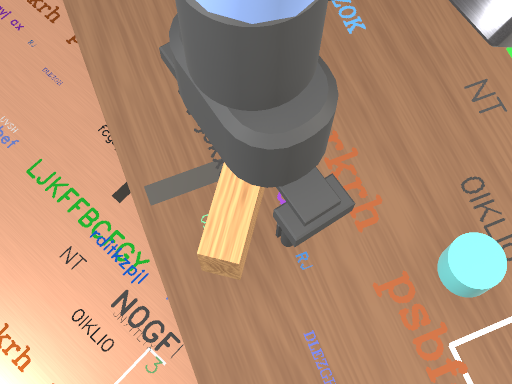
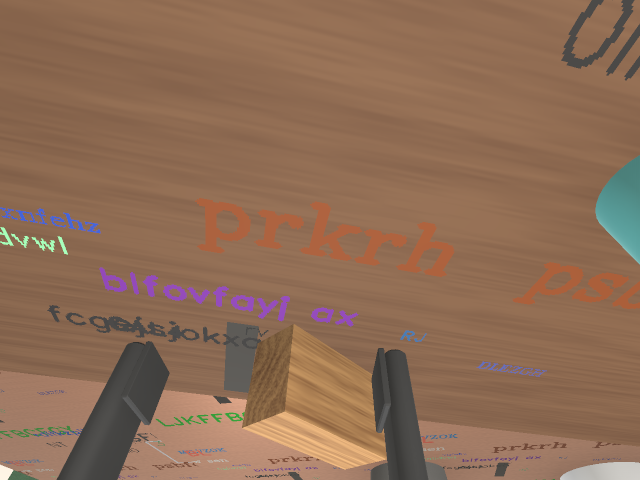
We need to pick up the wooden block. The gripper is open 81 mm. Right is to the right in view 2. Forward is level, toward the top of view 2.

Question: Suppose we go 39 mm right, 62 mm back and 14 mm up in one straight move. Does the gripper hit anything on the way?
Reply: No.
